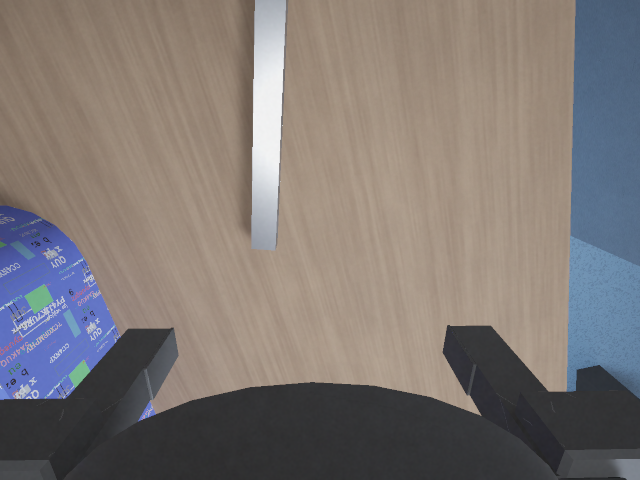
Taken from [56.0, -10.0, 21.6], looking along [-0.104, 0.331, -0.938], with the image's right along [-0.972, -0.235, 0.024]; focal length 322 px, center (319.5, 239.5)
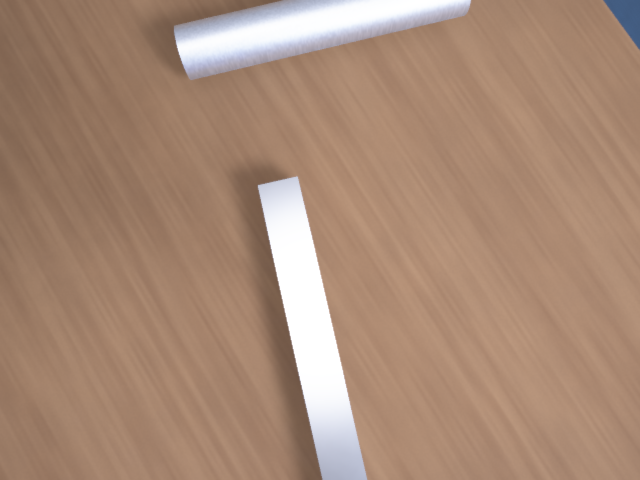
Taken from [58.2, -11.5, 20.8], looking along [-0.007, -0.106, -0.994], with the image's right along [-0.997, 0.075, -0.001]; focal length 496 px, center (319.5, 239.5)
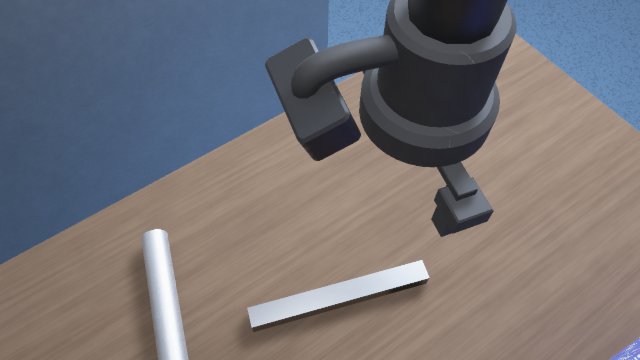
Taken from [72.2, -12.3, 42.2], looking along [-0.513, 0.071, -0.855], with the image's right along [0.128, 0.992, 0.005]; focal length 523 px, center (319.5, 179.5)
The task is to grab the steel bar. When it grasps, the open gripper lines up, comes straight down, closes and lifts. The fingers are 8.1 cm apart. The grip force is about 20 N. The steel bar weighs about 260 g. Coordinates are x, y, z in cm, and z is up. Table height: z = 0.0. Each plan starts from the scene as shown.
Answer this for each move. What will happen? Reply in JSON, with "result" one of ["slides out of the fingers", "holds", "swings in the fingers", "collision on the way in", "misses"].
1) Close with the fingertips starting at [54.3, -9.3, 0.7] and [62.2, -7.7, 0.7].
{"result": "holds"}
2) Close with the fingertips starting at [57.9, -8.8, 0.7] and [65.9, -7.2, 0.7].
{"result": "collision on the way in"}
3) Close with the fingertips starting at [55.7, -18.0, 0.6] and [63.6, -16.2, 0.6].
{"result": "misses"}
